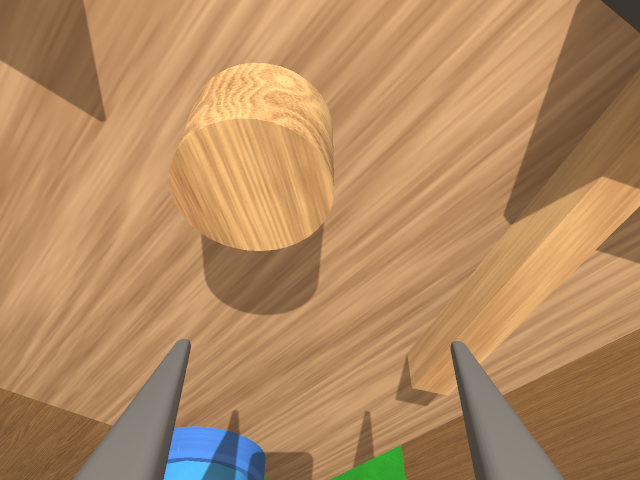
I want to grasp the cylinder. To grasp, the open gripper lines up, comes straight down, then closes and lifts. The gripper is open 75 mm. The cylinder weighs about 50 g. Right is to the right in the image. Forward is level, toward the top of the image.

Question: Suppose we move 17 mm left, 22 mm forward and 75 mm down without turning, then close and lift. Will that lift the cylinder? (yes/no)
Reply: yes

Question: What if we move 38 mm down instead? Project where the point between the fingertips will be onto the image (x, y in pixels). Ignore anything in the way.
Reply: (321, 251)

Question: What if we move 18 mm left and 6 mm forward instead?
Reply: (256, 330)

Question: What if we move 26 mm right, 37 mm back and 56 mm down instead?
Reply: (384, 286)

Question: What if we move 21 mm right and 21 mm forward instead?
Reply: (401, 296)

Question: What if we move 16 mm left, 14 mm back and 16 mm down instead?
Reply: (273, 327)

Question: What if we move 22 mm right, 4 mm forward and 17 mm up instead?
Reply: (406, 388)

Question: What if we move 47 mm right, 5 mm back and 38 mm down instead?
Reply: (456, 263)

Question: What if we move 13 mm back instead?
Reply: (320, 368)
